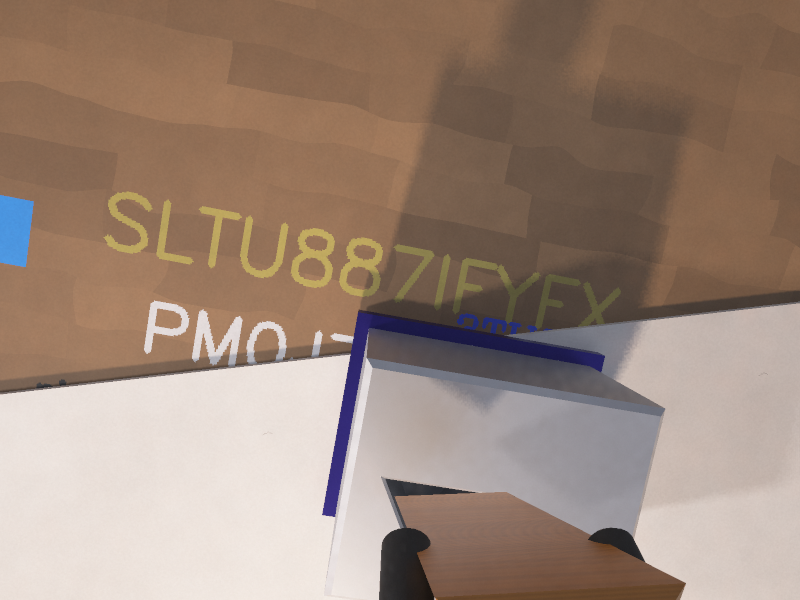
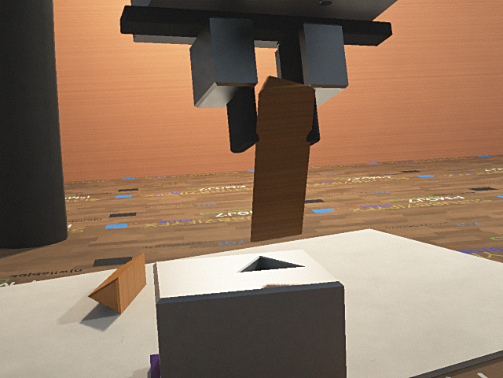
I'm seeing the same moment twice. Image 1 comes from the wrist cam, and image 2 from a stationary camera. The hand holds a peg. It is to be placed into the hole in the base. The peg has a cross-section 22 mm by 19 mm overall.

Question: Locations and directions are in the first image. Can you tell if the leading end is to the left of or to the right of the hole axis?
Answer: Right

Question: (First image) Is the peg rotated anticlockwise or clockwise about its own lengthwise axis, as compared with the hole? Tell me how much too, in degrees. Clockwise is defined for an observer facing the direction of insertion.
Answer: 11° anticlockwise

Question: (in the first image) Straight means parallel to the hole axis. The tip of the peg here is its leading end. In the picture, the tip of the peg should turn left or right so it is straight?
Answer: right

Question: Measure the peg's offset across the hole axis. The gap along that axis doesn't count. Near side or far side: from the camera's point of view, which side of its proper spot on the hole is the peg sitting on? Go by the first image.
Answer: Near side

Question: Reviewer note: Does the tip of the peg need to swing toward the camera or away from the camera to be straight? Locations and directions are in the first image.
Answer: The tip needs to swing 18° toward the camera.

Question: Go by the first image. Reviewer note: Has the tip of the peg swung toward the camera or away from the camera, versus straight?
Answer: The tip has swung 18° away from the camera.

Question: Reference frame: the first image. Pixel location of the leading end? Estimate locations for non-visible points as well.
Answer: (451, 527)

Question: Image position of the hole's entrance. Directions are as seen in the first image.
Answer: (438, 521)

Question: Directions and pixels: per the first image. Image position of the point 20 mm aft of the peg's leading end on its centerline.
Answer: (471, 552)

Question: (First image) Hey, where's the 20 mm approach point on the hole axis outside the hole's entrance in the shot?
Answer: (451, 577)

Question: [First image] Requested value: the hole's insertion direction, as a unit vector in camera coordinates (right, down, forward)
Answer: [-0.05, -0.11, 0.99]

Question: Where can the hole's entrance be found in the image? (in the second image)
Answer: (266, 264)

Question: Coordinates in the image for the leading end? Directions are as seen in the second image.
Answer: (270, 232)

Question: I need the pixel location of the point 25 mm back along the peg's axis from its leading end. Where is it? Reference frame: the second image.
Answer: (274, 176)

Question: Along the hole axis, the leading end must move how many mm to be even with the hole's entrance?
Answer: 14.8 mm

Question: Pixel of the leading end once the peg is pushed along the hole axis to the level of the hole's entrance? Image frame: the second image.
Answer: (271, 268)

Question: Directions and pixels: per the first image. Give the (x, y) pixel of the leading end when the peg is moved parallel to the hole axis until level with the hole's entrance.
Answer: (441, 492)
